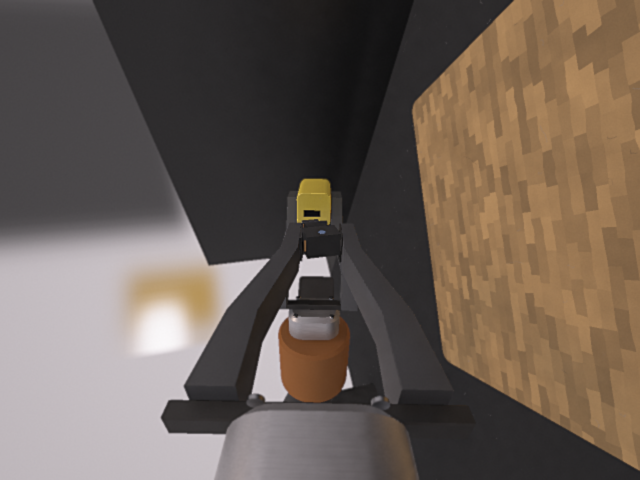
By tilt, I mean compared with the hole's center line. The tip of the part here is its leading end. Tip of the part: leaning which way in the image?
Left
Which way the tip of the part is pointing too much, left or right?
It points too much to the left.
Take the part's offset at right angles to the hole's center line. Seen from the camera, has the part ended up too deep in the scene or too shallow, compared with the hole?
Too deep
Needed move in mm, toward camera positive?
1.6 mm
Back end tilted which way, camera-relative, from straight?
Toward the camera.
